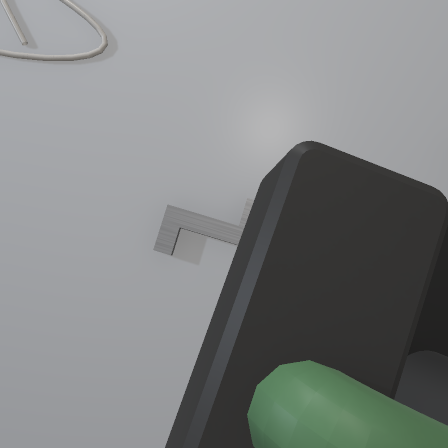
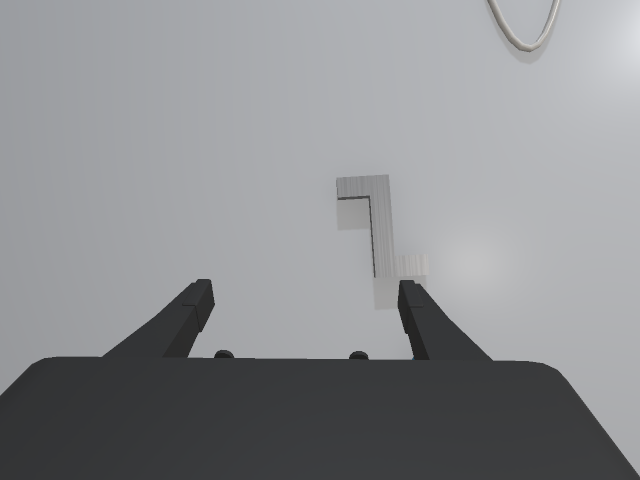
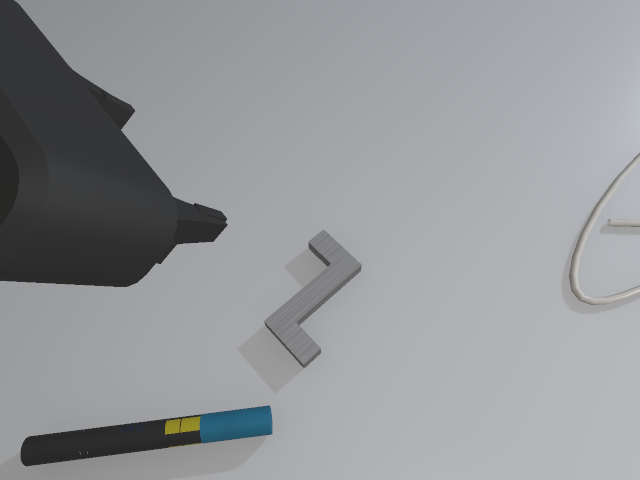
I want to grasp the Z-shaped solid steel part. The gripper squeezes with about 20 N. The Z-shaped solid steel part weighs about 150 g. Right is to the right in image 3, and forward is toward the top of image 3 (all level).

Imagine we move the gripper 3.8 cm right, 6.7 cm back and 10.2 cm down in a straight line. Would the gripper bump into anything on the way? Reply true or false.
false
